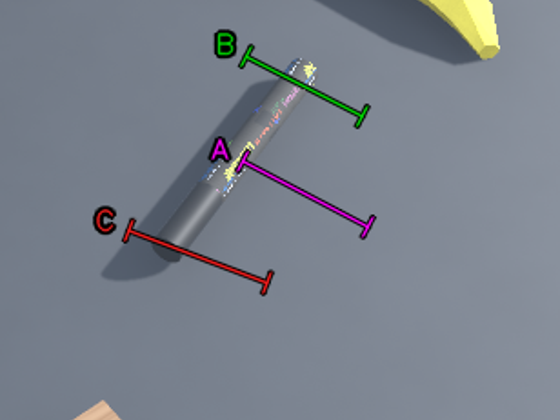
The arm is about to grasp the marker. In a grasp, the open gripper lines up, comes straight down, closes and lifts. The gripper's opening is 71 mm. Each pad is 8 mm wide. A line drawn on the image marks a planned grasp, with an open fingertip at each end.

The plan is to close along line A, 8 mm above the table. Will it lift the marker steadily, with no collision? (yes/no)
no
